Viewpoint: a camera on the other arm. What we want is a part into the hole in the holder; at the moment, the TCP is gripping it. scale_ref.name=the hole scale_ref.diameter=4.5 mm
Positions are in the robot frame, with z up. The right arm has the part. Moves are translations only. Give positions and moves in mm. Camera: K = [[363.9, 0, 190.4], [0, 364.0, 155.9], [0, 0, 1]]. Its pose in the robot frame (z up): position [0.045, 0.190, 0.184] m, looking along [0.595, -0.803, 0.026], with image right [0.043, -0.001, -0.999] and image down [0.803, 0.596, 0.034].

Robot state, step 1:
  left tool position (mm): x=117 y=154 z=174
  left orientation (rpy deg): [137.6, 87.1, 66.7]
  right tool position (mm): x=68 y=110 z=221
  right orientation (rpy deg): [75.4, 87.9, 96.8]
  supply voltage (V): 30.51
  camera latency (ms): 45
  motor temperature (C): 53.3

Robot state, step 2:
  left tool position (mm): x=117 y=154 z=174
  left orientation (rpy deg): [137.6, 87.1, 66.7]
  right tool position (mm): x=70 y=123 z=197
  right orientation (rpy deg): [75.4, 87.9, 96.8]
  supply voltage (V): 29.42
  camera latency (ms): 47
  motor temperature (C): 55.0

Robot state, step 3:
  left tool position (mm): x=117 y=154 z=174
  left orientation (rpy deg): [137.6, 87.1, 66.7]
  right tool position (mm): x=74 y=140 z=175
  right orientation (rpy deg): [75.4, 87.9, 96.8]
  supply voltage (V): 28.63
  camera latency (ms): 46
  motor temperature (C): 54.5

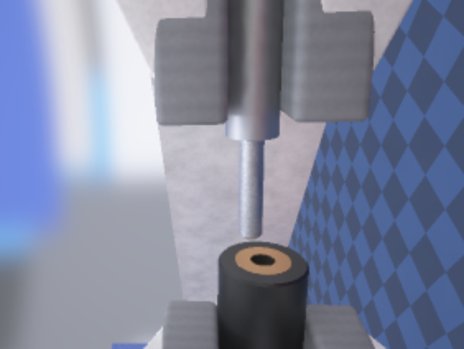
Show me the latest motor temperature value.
54.5 C
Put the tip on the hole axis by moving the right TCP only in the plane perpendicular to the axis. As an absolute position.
x=74 y=140 z=173
